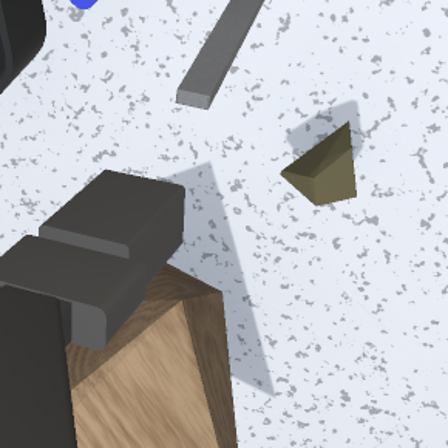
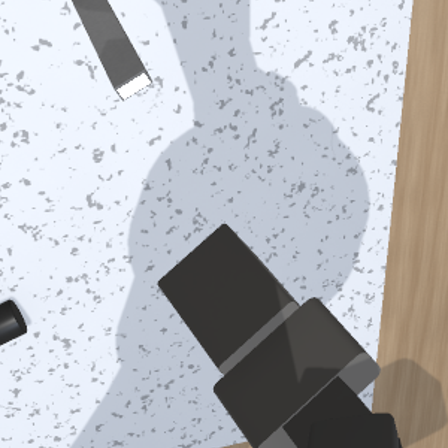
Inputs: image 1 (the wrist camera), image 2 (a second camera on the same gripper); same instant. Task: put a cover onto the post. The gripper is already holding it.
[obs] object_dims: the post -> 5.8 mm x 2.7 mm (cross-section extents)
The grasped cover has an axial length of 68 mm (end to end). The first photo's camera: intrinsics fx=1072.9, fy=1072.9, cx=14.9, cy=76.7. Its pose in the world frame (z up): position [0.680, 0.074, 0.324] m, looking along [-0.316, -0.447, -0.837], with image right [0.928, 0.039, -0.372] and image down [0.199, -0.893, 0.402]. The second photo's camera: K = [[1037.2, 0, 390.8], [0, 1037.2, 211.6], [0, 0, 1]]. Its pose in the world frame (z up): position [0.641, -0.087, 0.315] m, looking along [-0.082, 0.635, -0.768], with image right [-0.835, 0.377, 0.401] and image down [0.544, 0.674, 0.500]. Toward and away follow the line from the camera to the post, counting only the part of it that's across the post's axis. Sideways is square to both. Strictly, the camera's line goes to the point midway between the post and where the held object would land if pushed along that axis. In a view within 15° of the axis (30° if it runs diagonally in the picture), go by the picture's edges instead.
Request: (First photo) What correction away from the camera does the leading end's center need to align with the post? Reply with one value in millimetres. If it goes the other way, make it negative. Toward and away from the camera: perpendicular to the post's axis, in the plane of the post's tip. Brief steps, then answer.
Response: The first photo: leading end at (143, 206), post at (192, 100)
The second photo: leading end at (207, 269), post at (134, 86)
Let g be the gap along the axis, d the offset away from the first photo's camera, and s the offset to the right in the first photo
s ≈ 1.2 mm
In the first photo it looks 15.4 mm out along the axis: 0.48 g + 0.88 d - 0.01 s = 15.4
In the second photo it looks 25.2 mm out along the axis: 0.45 g - 0.88 d - 0.18 s = 25.2
Solving: g = 43.9 mm, d = -6.4 mm
So: 6.4
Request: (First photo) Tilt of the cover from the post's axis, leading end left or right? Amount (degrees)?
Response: right, 9°
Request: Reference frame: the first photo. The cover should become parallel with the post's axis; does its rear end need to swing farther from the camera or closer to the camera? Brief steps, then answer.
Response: Leading end at (143, 206)
20 mm back along its center line: (77, 272)
If it were straight, that would be at (96, 291)
The difference has a component of 6.1 px closer to the camera
At about 6.6 px/mm, that's 6.1 / 6.6 = 0.9 mm
Its rear end leans asin(0.9 / 20) = 3° that way, so its leading end points farther from the camera
So: farther
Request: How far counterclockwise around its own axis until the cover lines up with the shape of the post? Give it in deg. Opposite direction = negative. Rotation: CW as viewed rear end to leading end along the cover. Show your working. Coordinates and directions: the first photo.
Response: Across its leading end, its midline runs from (102, 197) to (184, 215)
Matched to the post, that would run from (103, 193) to (184, 219)
So it's rolled about 6° counterclockwise
So: -6
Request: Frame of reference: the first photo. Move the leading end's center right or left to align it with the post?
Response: left
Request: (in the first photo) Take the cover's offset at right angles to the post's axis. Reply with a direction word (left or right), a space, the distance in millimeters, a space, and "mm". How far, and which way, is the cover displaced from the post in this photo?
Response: right 1.2 mm
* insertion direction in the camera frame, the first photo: [0.37, -0.40, 0.84]
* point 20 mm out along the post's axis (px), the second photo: (162, 142)
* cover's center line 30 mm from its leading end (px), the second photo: (319, 410)
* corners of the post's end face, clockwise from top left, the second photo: (114, 89), (144, 70), (153, 83), (123, 102)
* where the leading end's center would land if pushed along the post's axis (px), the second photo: (136, 123)
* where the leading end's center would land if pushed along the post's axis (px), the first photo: (214, 73)
